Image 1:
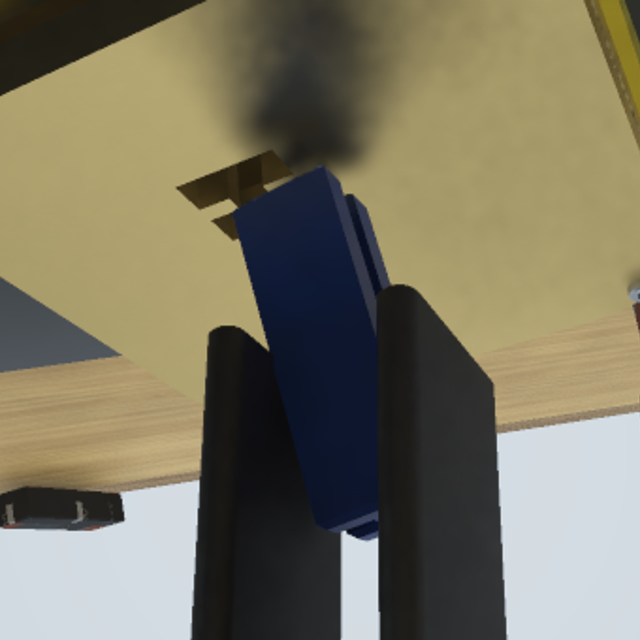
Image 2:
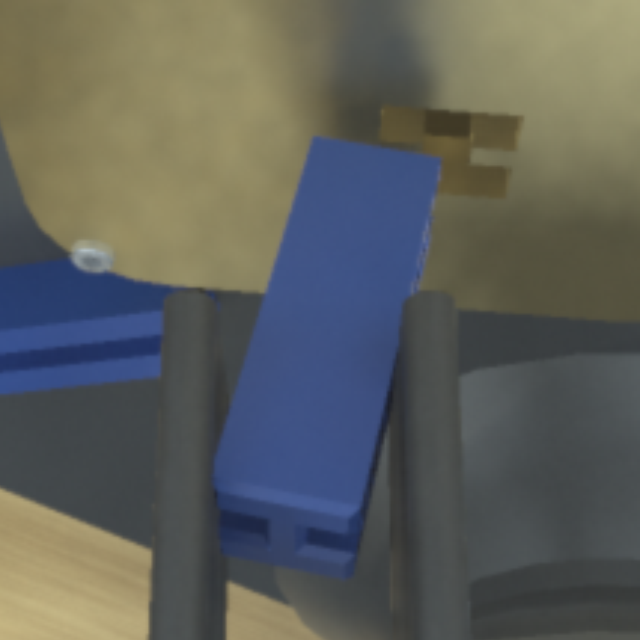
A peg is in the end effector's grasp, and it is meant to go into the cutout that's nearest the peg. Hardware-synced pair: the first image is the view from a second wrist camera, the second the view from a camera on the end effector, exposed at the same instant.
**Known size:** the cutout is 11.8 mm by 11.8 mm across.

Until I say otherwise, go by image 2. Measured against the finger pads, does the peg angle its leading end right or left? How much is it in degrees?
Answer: 12° right
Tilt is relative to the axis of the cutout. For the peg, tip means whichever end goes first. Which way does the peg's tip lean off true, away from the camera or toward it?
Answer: Away
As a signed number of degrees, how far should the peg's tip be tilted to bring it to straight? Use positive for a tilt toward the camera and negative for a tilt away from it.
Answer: +8°
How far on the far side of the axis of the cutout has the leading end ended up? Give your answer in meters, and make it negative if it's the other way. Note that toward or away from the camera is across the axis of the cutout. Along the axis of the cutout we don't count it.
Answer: 0.0004
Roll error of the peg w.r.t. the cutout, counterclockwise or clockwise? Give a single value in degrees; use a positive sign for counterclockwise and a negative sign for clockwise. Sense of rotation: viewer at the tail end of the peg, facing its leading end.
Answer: 0
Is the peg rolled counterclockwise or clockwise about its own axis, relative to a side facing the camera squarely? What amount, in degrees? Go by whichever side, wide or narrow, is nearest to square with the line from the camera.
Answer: 7° counterclockwise
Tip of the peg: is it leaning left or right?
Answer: Right.
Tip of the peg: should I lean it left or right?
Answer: Left.
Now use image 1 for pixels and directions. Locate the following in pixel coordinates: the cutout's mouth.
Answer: x=251, y=197
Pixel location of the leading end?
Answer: x=299, y=204
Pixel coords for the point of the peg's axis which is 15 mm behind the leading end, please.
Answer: x=336, y=329
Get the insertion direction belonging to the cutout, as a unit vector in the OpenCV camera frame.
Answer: [-0.09, -0.92, 0.39]
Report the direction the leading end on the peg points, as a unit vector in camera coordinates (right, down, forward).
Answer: [-0.26, -0.91, 0.31]
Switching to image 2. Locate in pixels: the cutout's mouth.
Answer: x=446, y=154
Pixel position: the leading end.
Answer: x=374, y=186
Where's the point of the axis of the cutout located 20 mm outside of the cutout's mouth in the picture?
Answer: x=433, y=354
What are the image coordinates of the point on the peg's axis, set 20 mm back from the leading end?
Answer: x=326, y=368
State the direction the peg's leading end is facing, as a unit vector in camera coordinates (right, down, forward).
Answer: [0.21, -0.83, 0.51]
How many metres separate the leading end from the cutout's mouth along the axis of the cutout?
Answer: 0.0036 m
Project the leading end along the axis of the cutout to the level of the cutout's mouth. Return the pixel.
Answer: x=377, y=152
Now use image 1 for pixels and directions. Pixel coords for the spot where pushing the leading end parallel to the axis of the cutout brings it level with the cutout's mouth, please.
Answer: x=297, y=176
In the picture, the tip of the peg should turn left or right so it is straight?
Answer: right
